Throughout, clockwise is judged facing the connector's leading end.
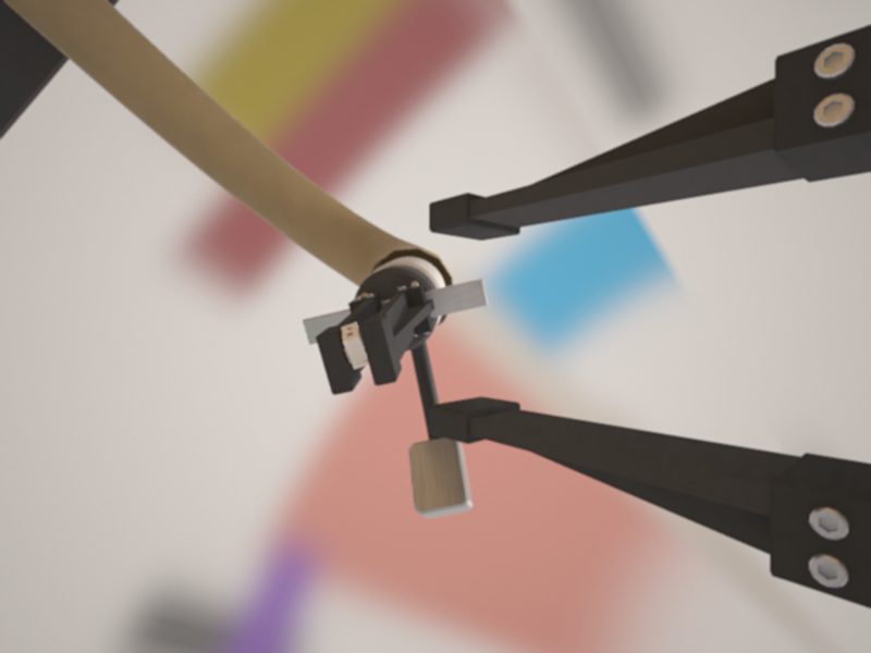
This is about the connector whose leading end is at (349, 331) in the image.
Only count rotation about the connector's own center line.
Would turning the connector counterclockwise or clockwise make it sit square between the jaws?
clockwise
